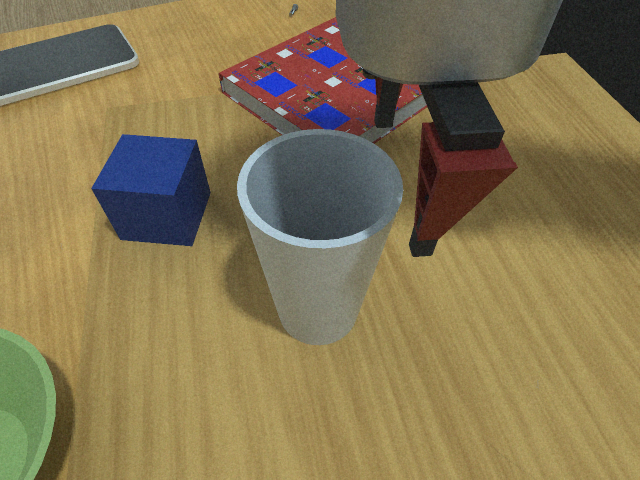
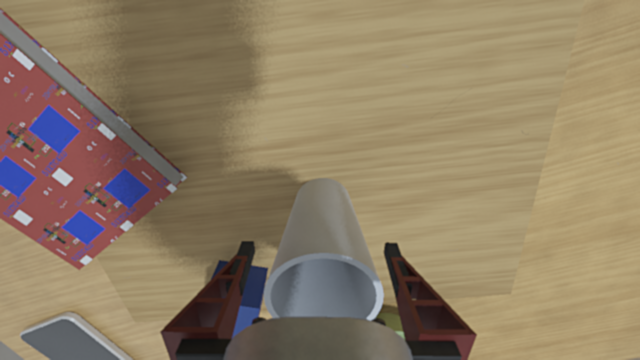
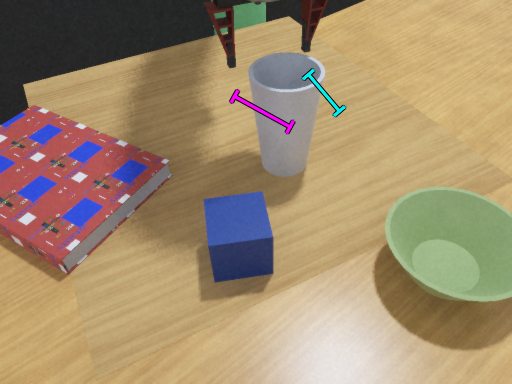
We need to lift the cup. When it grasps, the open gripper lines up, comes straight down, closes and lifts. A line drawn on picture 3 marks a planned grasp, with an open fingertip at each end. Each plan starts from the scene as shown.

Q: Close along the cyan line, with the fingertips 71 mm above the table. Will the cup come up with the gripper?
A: No.

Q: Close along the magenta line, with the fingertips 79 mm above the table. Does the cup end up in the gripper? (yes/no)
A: no
